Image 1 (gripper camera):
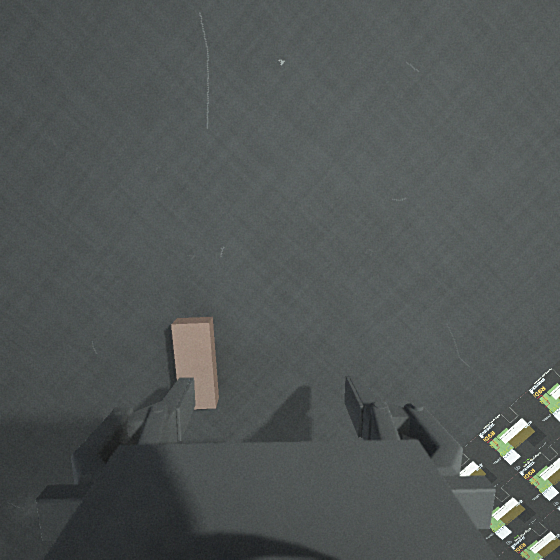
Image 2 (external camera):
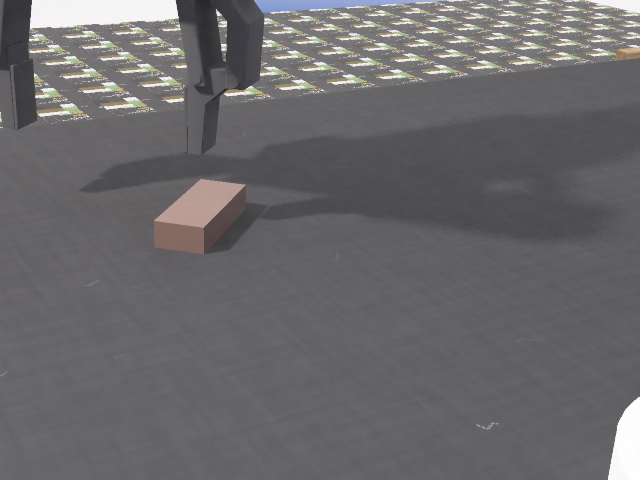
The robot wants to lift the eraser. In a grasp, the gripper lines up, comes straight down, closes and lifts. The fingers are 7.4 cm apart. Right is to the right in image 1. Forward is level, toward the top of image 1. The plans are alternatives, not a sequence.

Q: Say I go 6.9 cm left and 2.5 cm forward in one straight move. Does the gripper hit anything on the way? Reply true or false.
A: false

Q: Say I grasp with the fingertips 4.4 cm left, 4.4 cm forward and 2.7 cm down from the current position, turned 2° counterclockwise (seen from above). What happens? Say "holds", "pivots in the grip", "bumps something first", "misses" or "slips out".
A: misses

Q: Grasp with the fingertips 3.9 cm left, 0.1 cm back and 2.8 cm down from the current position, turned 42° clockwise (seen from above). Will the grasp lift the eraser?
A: Yes

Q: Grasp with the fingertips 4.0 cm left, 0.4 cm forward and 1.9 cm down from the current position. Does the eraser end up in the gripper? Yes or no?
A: No

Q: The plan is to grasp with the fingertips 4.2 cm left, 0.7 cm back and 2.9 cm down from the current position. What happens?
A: It's held firmly, and lifts cleanly.

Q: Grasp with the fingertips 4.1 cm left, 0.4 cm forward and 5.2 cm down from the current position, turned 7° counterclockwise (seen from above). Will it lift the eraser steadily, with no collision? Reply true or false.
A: false

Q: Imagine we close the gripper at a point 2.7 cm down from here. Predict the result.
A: A finger hits the eraser on the way in.

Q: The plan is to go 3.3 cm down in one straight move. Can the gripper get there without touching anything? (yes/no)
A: no

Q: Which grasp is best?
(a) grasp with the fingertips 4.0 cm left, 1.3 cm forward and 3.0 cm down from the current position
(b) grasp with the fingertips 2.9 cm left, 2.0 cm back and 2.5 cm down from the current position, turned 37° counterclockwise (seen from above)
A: (a)

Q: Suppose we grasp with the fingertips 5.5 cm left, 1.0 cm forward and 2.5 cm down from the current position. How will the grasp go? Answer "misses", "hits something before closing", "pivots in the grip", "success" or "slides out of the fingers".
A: success
